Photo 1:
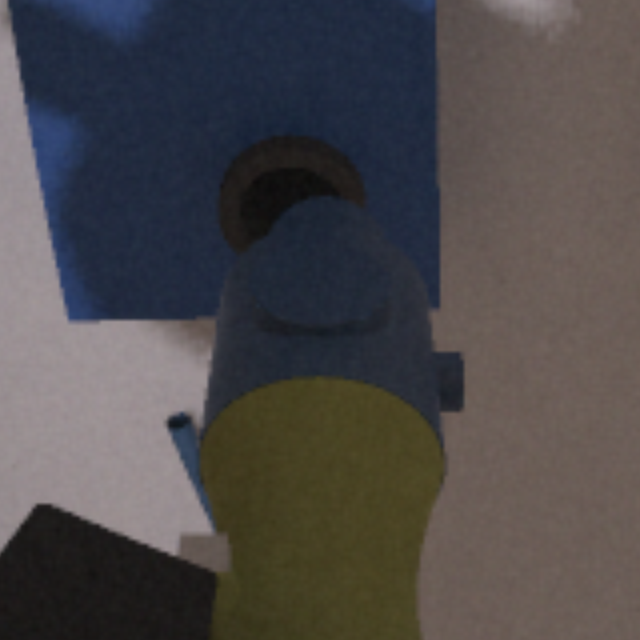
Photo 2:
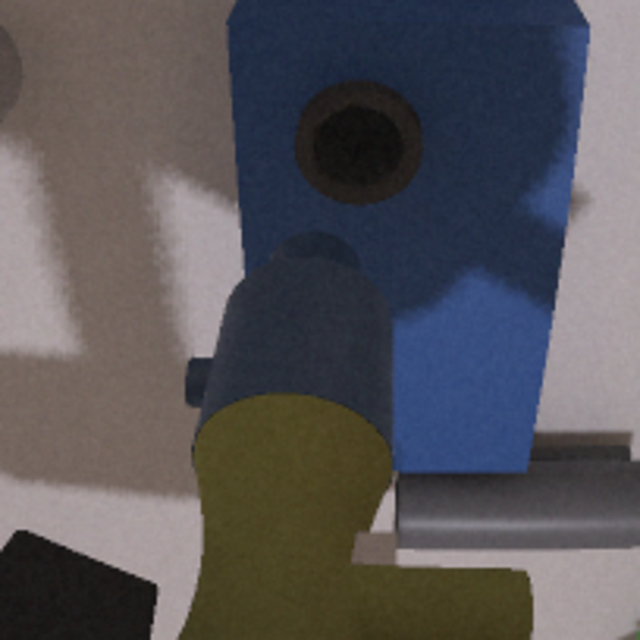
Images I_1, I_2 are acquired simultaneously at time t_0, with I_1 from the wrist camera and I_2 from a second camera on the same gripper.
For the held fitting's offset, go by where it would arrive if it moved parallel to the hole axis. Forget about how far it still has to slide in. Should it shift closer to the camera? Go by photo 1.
No

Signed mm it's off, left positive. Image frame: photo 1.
-4 mm

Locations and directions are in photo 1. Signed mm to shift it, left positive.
4 mm

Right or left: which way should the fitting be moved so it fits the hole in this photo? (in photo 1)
left
